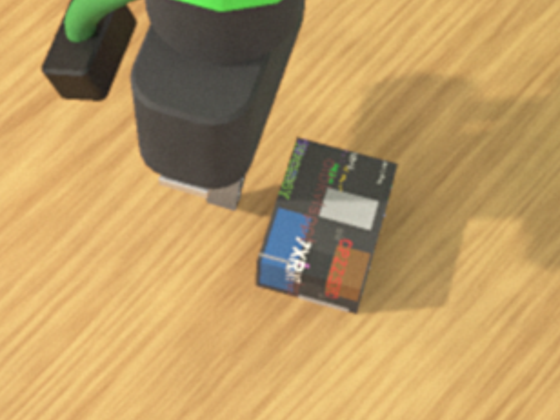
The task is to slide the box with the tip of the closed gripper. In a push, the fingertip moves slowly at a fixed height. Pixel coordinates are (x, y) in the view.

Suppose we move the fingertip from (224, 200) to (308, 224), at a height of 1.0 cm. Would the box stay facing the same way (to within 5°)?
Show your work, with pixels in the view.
In the view, it goes mostly right.
The center of mass is at (326, 224). Projected to the push's height, it's at (325, 229).
The push's line passes through the center of mass.
Pushing right, through the center of mass, slides it with almost no turn.
Answer: Yes
